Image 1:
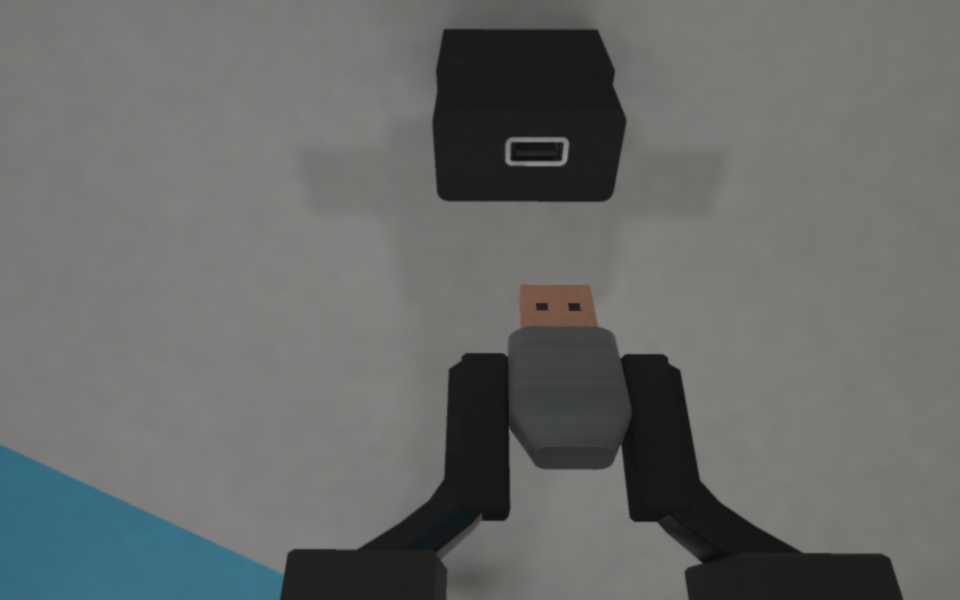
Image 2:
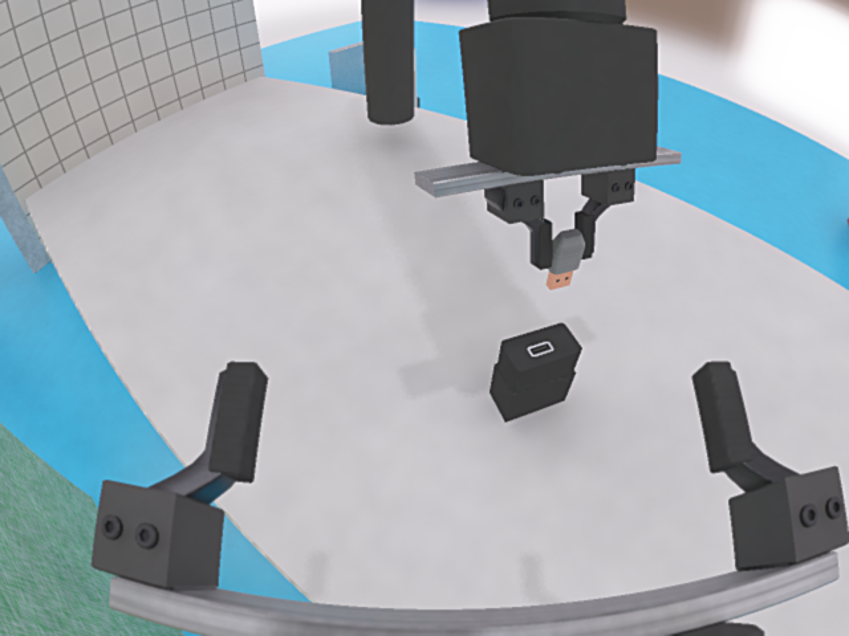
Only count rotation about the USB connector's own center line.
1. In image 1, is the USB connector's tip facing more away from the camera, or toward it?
Away
